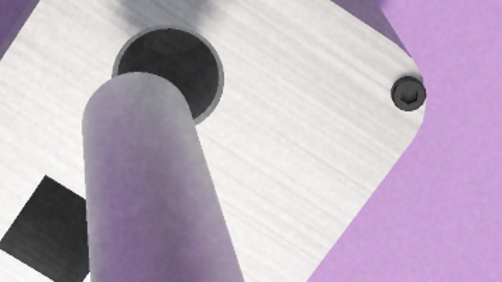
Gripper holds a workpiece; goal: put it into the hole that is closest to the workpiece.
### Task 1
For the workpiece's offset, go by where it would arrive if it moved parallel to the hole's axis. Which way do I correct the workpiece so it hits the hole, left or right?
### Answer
right

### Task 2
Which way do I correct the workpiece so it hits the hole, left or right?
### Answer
right

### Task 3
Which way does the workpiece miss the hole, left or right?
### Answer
left

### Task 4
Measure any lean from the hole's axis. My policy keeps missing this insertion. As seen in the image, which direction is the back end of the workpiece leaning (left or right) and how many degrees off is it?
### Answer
Right, 6 degrees

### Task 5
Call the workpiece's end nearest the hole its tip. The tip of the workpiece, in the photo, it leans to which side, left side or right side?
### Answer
left
